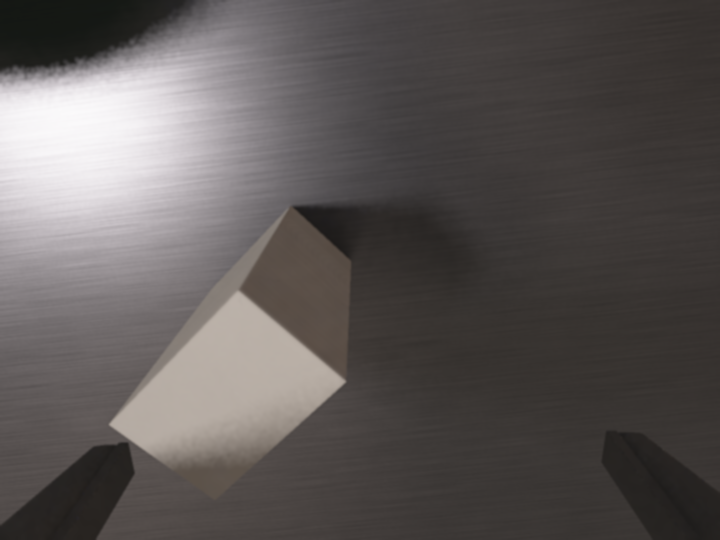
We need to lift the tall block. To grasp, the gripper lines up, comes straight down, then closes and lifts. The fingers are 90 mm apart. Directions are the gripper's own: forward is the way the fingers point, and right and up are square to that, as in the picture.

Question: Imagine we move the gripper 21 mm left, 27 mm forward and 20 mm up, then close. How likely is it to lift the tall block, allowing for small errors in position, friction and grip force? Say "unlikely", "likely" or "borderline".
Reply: likely

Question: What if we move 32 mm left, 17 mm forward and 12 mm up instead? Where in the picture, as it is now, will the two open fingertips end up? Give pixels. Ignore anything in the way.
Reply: (9, 364) and (426, 354)

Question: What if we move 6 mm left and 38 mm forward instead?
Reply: (171, 360) and (514, 352)

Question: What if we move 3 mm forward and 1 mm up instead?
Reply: (138, 444) and (596, 433)
